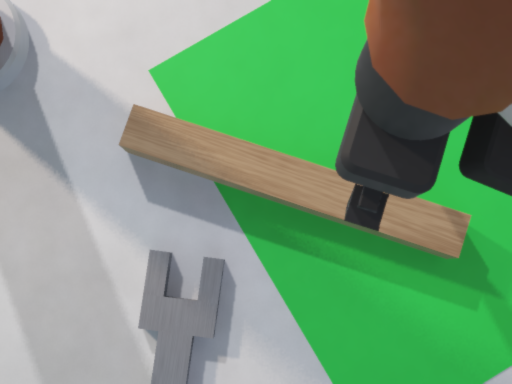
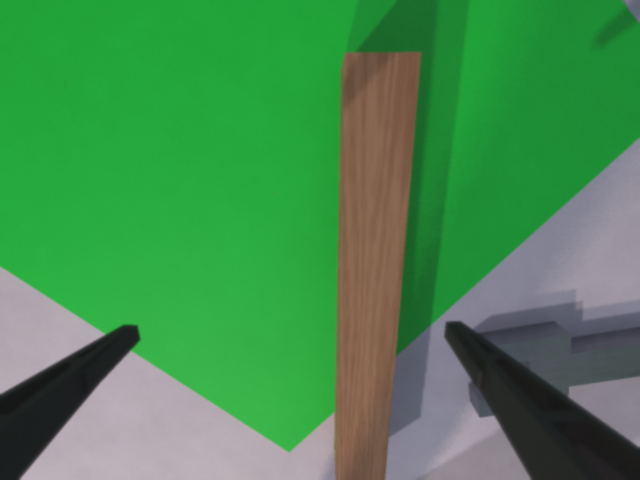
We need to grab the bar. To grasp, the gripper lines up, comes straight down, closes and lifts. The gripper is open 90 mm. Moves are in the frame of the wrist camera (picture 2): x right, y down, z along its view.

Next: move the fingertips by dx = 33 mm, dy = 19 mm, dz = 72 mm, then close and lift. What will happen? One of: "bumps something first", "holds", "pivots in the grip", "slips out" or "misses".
misses
